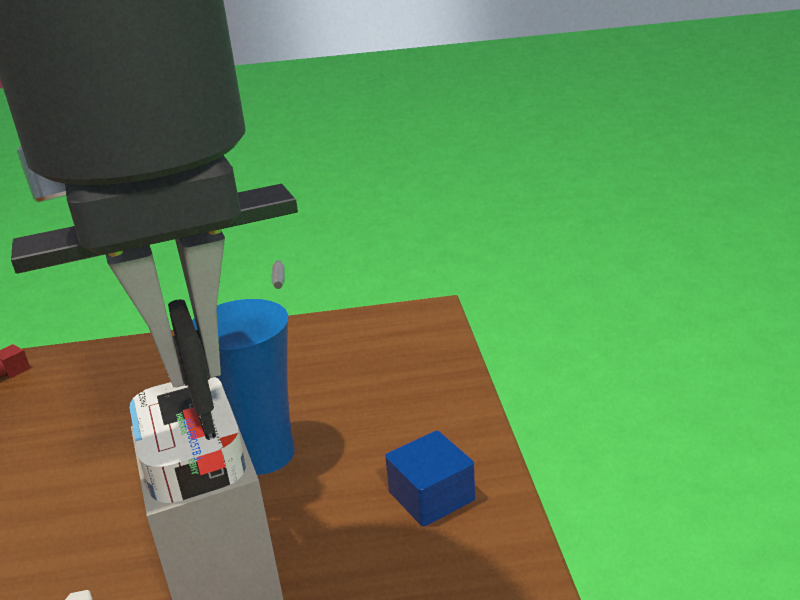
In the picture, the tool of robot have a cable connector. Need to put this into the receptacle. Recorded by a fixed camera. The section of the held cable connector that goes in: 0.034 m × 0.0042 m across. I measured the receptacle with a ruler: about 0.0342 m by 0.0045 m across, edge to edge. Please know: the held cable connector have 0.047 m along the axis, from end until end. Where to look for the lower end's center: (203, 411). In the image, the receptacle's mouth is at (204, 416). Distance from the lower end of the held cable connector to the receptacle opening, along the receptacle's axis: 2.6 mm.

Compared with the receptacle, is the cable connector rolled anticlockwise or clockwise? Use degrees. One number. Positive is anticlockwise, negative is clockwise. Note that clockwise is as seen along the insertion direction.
0
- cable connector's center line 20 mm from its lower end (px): (194, 372)
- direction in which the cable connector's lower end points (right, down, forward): [0.07, 0.87, 0.48]
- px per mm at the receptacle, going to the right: 2.4
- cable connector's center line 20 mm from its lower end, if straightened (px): (194, 372)
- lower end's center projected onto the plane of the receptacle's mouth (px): (204, 416)
